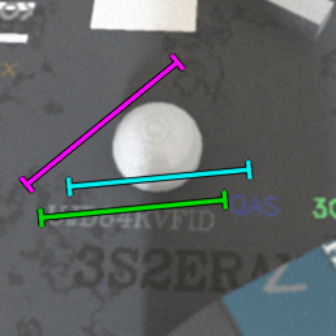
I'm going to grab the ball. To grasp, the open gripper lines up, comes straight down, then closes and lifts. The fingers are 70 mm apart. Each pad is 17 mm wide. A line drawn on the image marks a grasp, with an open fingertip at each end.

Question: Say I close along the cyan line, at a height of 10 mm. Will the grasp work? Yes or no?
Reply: Yes
